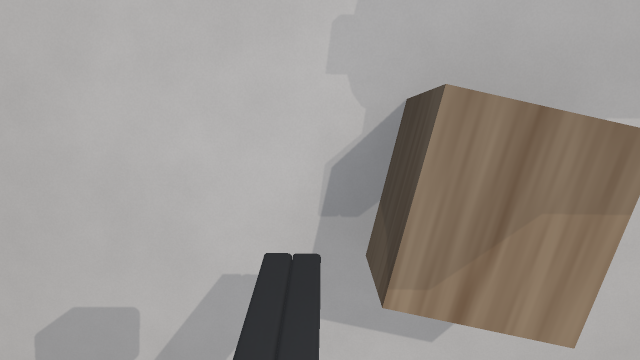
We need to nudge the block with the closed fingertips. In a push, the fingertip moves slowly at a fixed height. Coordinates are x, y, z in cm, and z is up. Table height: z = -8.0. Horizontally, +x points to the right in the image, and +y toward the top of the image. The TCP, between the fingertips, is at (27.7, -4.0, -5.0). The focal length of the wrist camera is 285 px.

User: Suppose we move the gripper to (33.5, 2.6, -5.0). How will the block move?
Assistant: It slides, and turns clockwise by about 25° (seen from above).
